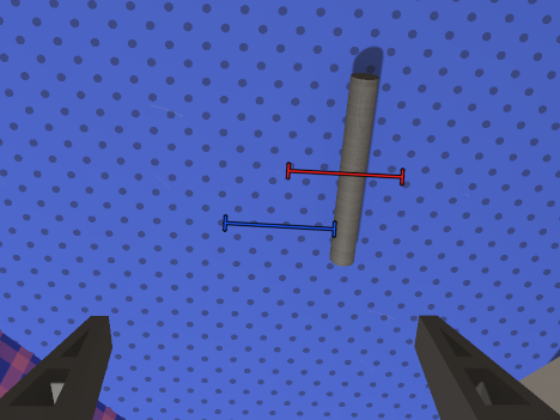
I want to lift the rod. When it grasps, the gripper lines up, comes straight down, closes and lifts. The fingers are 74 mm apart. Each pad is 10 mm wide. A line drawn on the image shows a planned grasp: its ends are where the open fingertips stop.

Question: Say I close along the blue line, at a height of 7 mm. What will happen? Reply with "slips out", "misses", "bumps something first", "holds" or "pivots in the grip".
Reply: bumps something first
